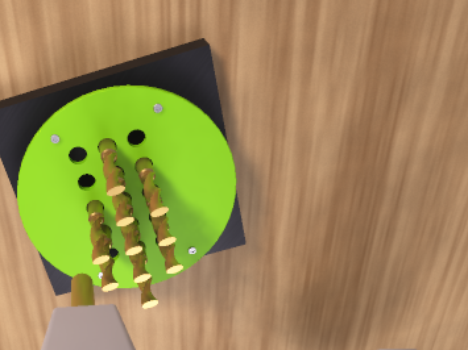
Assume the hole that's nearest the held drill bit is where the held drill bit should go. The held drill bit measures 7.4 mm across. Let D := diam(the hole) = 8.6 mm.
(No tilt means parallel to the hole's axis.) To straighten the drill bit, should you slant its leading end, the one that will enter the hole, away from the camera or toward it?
toward
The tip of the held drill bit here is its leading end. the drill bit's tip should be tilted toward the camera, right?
yes
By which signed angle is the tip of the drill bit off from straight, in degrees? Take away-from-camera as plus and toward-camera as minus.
+11°
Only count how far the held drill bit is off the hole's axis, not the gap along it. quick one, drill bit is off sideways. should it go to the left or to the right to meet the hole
to the right
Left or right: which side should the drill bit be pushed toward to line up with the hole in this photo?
right
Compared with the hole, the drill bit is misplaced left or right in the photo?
Left
